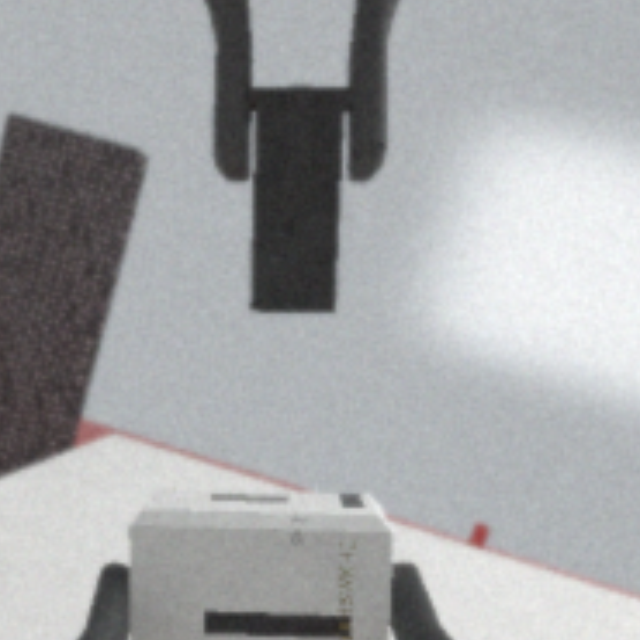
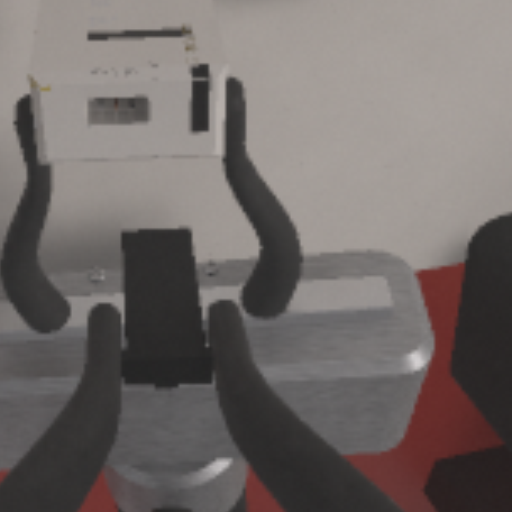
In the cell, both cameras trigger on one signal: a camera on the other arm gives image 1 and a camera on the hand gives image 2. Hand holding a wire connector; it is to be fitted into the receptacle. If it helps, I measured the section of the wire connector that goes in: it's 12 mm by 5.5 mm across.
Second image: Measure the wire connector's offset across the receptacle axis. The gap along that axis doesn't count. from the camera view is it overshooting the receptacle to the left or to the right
to the right
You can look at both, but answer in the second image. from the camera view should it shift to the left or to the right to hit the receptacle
to the left
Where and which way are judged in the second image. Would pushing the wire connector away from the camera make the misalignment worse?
Yes
